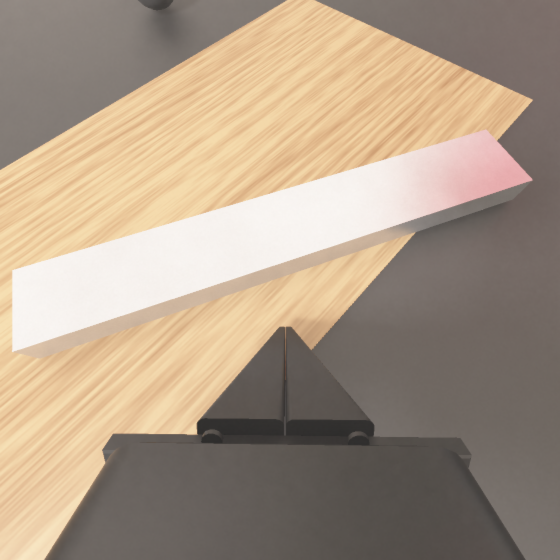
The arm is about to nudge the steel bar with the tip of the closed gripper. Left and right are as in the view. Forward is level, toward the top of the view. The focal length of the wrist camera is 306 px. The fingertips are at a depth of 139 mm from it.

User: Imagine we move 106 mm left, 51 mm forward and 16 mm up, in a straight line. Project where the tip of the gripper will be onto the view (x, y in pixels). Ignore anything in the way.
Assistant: [64, 222]

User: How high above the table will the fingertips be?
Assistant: 22 mm

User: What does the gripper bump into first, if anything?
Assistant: The steel bar
